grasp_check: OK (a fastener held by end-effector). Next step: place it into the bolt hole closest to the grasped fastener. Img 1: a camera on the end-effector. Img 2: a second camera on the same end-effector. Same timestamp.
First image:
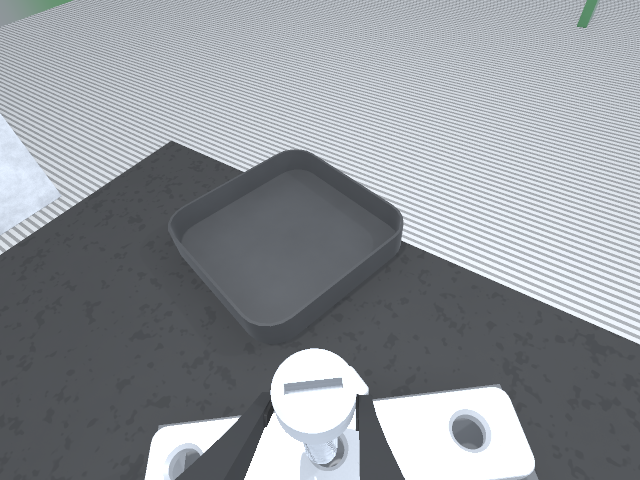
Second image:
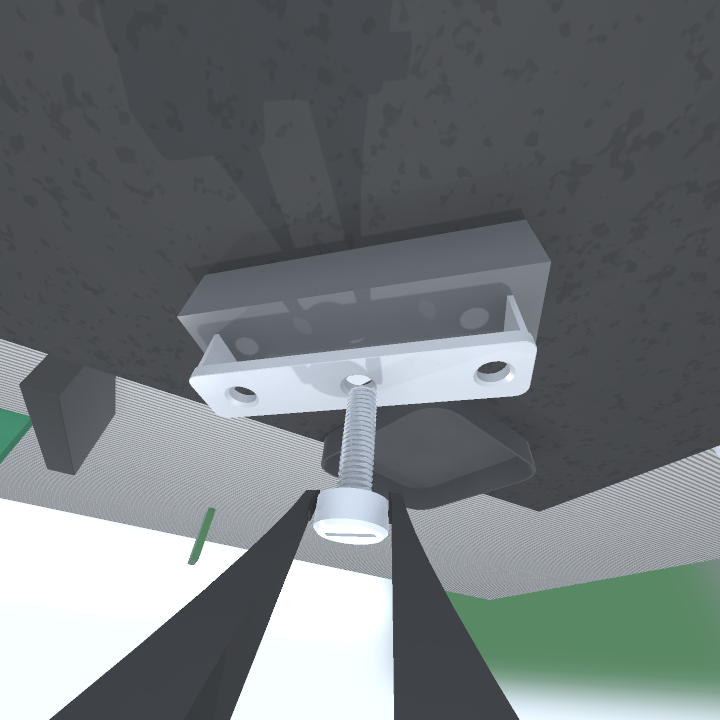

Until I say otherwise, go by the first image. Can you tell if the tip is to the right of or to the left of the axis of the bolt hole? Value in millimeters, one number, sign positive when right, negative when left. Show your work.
Tip at [321, 446], bolt hole at [327, 447]
Gap along the axis ≈ 5.8 mm
Pushed straight in, it lands at [321, 449]
Its miss has a component of 5.9 px left
Scale that way ≈ 2.04 px/mm
Offset = 5.9 / 2.04 = 2.9 mm
Answer: -2.9
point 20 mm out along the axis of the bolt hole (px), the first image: [325, 436]
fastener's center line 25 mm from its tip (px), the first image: [318, 428]
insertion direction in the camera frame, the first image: [0.06, 0.66, 0.75]
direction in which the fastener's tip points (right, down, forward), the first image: [0.04, 0.69, 0.73]
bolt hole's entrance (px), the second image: [358, 386]
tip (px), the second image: [362, 394]
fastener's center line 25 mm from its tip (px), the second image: [359, 436]
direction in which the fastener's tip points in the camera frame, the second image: [0.08, -0.74, 0.66]
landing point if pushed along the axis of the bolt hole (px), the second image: [363, 385]
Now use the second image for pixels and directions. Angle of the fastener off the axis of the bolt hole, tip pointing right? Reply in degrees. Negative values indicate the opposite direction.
1
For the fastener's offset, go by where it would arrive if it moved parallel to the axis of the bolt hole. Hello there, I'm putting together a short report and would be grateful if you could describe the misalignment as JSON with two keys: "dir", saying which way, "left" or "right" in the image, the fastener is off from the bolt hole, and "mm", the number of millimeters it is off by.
{"dir": "right", "mm": 2.7}
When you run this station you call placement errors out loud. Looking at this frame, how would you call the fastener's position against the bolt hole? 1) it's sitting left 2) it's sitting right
2
